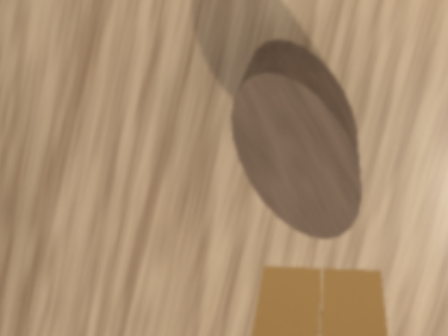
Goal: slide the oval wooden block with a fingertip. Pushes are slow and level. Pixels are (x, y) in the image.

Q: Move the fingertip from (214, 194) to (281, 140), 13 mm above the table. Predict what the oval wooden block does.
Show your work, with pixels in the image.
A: In the image, it goes mostly right.
The center of mass is at (300, 133). Projected to the push's height, it's at (301, 123).
The push's line passes through the center of mass.
Pushing right, through the center of mass, slides it with almost no turn.
Answer: It slides along with almost no turn.
